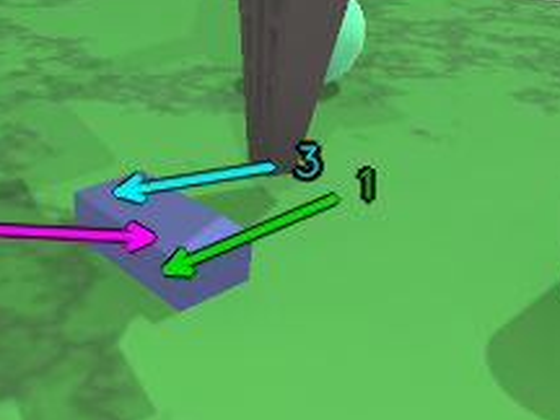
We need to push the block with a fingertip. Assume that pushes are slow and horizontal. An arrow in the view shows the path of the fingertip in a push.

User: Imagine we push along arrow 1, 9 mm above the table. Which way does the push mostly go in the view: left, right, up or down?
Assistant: left

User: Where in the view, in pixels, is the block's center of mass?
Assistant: [159, 234]

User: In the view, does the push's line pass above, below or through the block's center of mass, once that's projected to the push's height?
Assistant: Below it

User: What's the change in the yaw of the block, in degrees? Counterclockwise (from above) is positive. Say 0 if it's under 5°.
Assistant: -52
